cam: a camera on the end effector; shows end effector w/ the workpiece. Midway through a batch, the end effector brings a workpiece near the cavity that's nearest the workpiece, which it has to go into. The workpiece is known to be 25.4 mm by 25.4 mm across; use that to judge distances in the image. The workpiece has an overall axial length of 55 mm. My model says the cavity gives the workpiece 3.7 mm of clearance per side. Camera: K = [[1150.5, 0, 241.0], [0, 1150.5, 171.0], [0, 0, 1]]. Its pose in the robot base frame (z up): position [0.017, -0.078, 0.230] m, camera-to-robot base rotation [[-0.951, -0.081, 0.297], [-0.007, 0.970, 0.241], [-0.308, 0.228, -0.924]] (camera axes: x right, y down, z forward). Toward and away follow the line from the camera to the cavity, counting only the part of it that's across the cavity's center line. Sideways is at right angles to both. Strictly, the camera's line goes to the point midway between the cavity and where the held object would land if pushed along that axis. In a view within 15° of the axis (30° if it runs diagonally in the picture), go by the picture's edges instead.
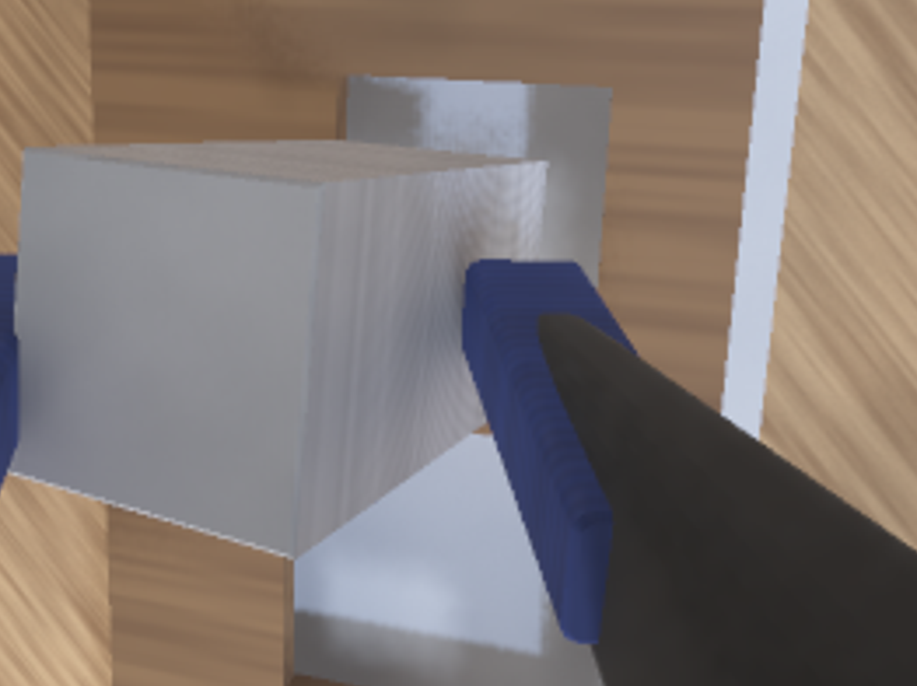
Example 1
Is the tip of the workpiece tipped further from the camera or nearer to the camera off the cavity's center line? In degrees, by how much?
further, 5°
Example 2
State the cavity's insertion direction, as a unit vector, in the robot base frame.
[0.00, 0.00, -1.00]
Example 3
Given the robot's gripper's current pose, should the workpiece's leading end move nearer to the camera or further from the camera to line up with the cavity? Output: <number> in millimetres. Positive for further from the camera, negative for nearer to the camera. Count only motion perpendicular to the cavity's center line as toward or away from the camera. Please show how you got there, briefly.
Tip at (425, 261), cavity at (464, 211)
Gap along the axis ≈ 15.1 mm
Pushed straight in, it lands at (445, 225)
Its miss has a component of 20.6 px further from the camera
Scale that way ≈ 7.69 px/mm
Offset = 20.6 / 7.69 = 2.7 mm
Answer: -2.7
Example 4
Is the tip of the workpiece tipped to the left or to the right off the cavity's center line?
right
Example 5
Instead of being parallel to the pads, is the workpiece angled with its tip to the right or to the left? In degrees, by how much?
right, 29°
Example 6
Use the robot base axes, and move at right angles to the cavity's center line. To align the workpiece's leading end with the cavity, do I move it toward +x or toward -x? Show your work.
Move to the right ≈ 1.3 mm, along [-0.92, 0.39, 0.00]
Move further from the camera ≈ -2.7 mm, along [0.39, 0.92, 0.00]
x: 1.3 × -0.92 + -2.7 × 0.39 = -2.2 mm
Answer: -x
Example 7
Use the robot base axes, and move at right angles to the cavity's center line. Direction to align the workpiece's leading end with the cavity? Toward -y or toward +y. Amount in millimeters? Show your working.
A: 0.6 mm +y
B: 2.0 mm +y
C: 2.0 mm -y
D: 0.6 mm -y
Move to the right ≈ 1.3 mm, along [-0.92, 0.39, 0.00]
Move further from the camera ≈ -2.7 mm, along [0.39, 0.92, 0.00]
y: 1.3 × 0.39 + -2.7 × 0.92 = -2.0 mm
Answer: C
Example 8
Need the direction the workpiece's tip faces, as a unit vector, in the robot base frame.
[-0.21, 0.17, -0.96]
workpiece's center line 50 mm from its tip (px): (187, 329)
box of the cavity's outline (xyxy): [333, 74, 612, 350]
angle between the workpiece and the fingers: 33°
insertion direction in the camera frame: [0.31, -0.23, 0.92]
